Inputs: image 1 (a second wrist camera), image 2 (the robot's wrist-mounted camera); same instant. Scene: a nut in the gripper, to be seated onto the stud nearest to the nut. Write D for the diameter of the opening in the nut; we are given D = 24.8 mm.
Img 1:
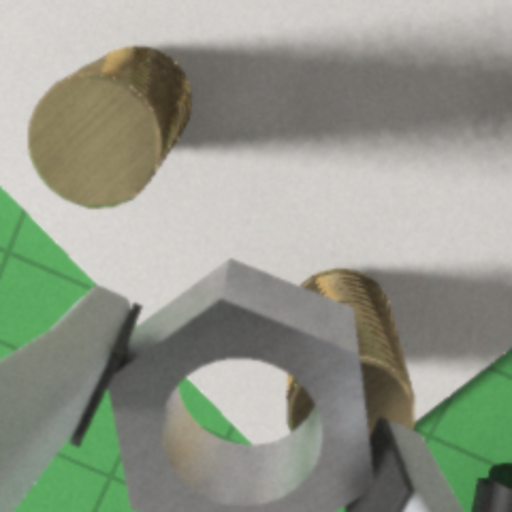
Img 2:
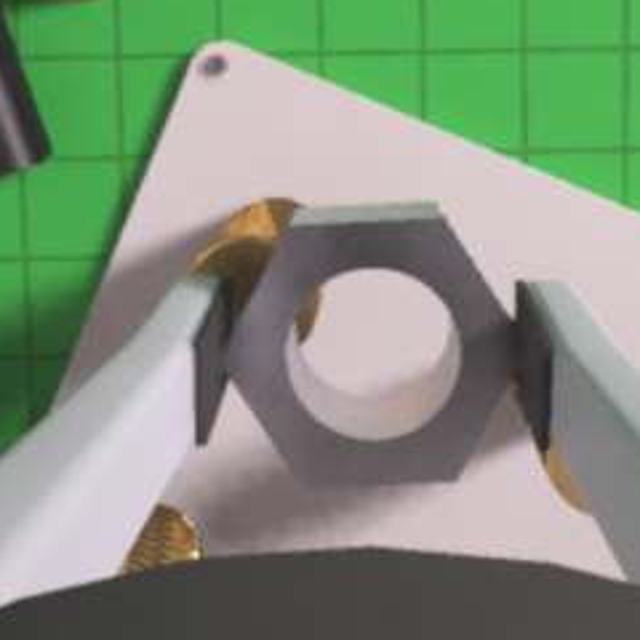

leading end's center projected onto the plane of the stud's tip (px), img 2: (372, 312)
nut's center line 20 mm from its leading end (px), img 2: (373, 353)
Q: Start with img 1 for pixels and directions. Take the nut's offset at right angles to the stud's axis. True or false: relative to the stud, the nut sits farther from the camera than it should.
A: False
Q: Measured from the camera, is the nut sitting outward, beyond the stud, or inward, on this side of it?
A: Inward
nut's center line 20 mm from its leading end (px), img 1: (241, 432)
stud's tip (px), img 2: (248, 304)
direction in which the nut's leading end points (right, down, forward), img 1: [0.06, -0.28, 0.96]
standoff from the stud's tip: 7.1 mm
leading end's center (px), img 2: (372, 322)
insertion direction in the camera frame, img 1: [0.06, -0.27, 0.96]
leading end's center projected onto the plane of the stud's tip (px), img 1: (250, 363)
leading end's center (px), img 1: (248, 379)
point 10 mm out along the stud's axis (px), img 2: (241, 318)
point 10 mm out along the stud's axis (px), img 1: (354, 442)
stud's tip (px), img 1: (351, 417)
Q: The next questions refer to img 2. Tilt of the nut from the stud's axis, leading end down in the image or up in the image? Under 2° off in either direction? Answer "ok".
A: ok
